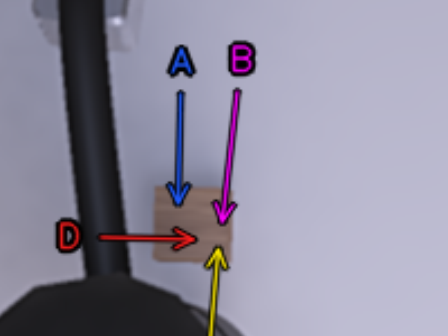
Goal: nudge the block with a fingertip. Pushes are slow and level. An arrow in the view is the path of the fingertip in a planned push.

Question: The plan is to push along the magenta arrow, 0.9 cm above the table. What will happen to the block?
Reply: It slides, and turns clockwise by about 35° (seen from above).
